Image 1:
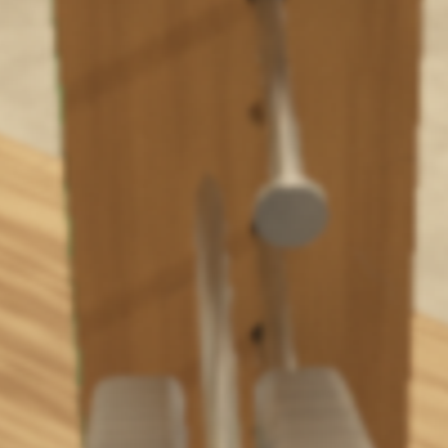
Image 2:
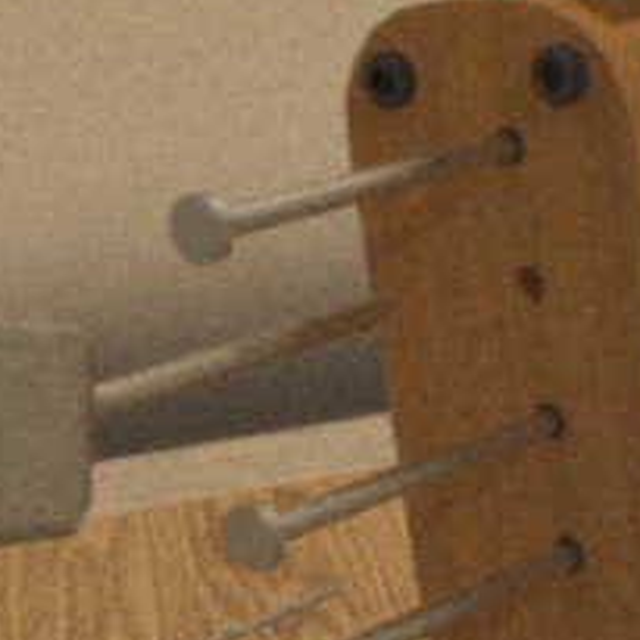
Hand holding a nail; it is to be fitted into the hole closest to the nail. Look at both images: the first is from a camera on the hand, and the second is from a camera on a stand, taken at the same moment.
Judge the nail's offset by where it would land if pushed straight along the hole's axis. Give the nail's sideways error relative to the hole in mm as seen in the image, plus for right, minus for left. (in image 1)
-4.7 mm
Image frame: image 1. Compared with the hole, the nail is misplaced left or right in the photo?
Left
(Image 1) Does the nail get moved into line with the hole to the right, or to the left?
right
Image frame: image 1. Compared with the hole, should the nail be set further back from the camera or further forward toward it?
Further back
